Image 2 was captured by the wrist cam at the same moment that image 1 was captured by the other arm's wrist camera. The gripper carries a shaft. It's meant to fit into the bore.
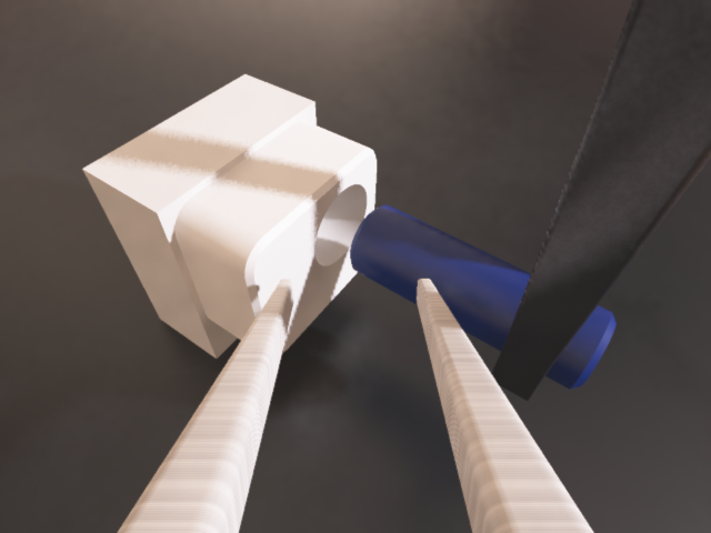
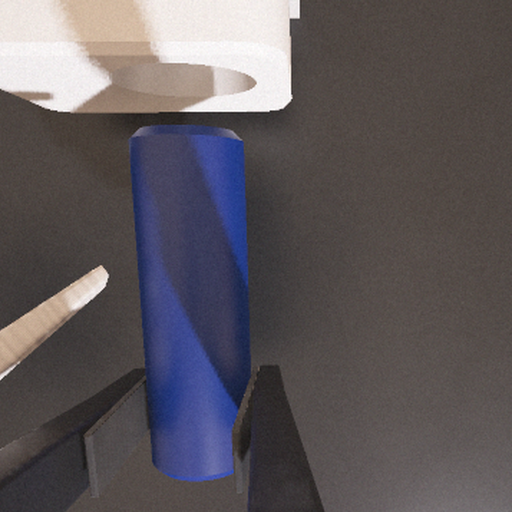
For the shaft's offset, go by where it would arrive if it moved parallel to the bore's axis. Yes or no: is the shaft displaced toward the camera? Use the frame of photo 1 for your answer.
Yes
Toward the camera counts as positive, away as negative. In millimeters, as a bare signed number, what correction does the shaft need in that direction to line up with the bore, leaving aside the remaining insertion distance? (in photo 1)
-0.8
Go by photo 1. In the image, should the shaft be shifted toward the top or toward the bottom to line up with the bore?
Toward the bottom
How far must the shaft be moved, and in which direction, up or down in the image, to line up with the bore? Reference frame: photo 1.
0.7 mm down
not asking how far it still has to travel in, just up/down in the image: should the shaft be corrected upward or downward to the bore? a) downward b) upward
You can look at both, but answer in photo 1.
a
